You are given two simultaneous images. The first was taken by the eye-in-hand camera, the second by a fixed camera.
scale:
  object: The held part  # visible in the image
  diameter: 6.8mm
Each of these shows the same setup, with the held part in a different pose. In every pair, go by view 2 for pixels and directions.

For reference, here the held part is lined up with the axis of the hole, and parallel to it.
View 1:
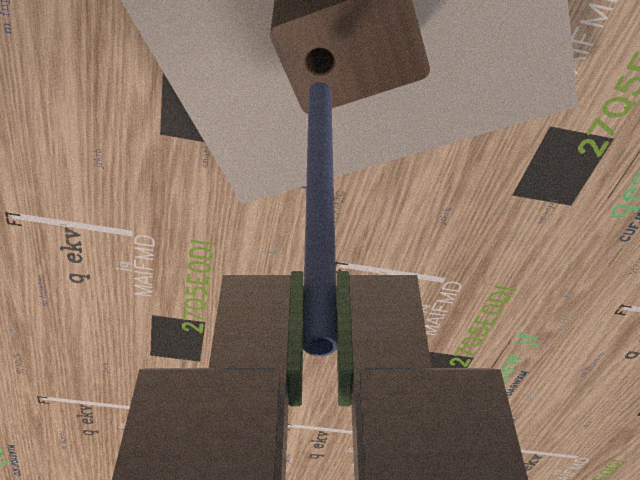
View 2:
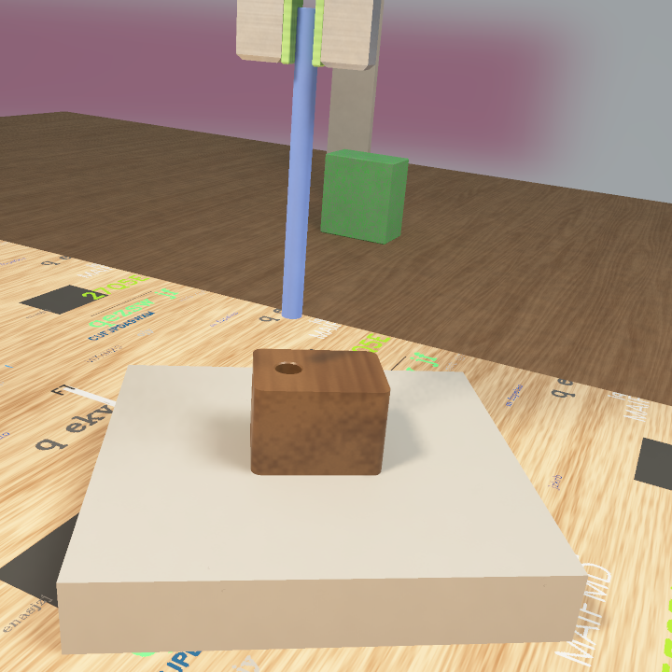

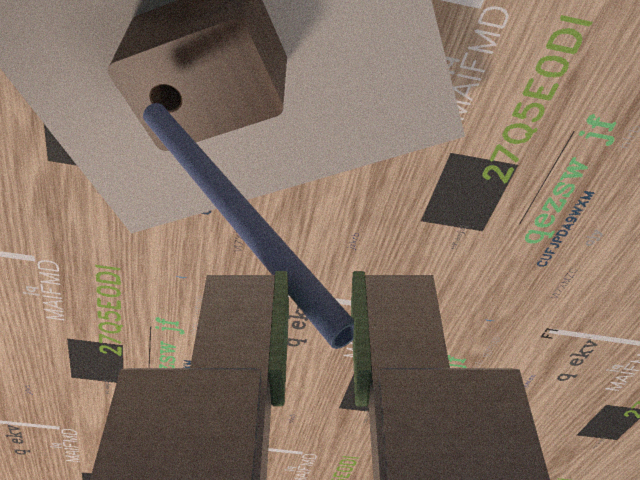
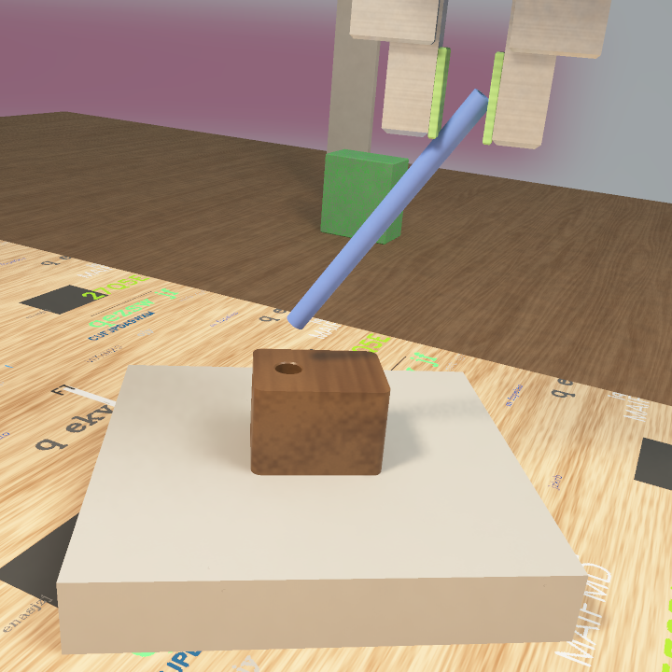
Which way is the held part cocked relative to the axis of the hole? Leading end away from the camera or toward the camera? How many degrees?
away, 10.1°
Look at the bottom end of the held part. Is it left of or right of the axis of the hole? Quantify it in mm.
right, 1.3 mm
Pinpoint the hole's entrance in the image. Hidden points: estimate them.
(288, 367)
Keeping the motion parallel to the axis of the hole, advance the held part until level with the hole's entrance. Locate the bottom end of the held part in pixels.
(292, 363)
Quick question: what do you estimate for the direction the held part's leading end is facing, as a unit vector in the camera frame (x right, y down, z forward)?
[-0.60, 0.68, 0.42]

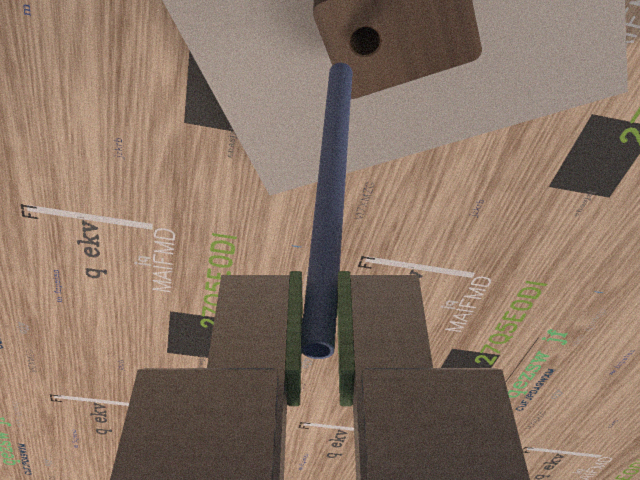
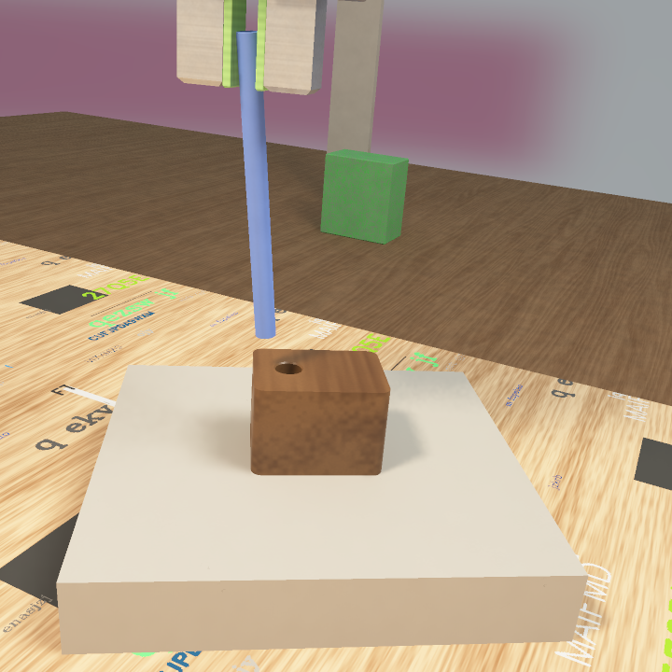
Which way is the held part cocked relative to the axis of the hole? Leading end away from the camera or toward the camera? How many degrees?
away, 3.2°
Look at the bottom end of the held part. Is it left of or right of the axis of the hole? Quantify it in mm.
left, 8.2 mm
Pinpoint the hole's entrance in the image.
(288, 367)
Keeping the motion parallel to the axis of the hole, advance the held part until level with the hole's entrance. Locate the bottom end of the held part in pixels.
(264, 368)
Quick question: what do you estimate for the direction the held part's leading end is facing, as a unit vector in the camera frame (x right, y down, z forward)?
[0.01, 0.90, 0.43]
